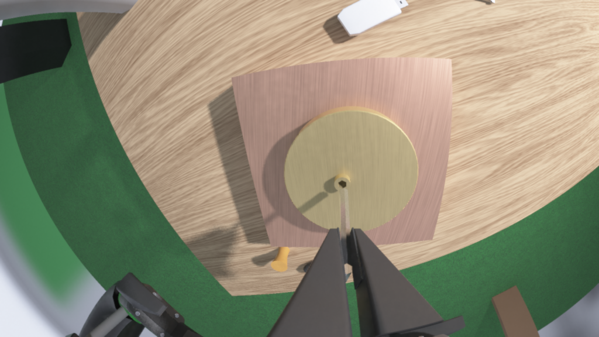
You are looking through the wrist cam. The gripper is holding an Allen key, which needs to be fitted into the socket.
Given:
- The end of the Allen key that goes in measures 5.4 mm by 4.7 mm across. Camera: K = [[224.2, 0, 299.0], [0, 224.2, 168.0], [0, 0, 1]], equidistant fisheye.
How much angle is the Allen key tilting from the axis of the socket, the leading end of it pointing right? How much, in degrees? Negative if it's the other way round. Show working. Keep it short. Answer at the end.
Leading end at [343, 190]
50 mm back along its center line: [345, 268]
If it were straight, that would be at [344, 251]
The difference has a component of 2.0 px right
At about 2.29 px/mm, that's 2.0 / 2.29 = 0.9 mm
Its back end leans asin(0.9 / 50) = 1° that way, so its leading end points left
Final answer: -1
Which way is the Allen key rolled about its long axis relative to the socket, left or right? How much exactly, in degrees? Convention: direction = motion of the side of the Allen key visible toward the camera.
Can't tell exactly from this view: probably between 14° left and 16° right. I'd look again from closer, or from another side.
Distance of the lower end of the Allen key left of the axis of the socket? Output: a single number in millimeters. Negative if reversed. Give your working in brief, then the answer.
Leading end at [343, 190], socket at [342, 184]
Gap along the axis ≈ 3.7 mm
Pushed straight in, it lands at [343, 187]
Its miss has a component of 1.1 px right
Scale that way ≈ 1.63 px/mm
Offset = 1.1 / 1.63 = 0.7 mm
Final answer: -0.7
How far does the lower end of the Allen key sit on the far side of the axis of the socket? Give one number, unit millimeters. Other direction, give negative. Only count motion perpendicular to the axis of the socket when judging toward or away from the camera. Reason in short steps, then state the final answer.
Leading end at [343, 190], socket at [342, 184]
Gap along the axis ≈ 3.7 mm
Pushed straight in, it lands at [343, 187]
Its miss has a component of 3.1 px away from the camera
Scale that way ≈ 1.43 px/mm
Offset = 3.1 / 1.43 = 2.2 mm
Final answer: +2.2
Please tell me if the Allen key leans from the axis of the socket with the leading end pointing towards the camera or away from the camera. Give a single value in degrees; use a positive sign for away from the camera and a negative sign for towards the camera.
-15
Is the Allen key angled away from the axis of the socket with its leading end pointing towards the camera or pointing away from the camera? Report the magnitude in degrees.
towards, 15°
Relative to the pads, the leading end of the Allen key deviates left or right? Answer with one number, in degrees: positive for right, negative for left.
+6
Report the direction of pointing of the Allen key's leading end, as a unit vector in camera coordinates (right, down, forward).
[0.11, -0.64, 0.76]
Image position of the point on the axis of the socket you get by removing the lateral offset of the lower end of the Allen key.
[342, 187]
